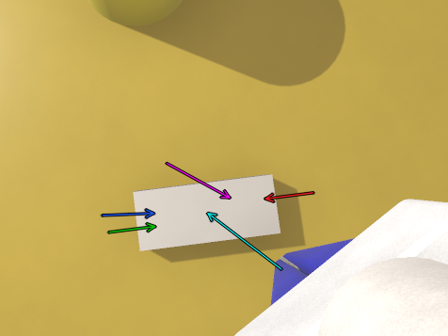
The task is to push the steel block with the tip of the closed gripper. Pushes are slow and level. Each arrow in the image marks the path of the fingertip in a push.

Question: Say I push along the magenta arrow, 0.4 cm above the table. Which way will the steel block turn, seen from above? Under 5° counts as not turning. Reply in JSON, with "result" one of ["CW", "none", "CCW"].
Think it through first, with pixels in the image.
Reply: The push goes from (166, 163) to (229, 197).
In the image, it goes mostly right.
The center of mass is at (205, 211).
The push's line passes above the center of mass.
Pushing right, above the center of mass, turns it clockwise.
Answer: {"result": "CW"}
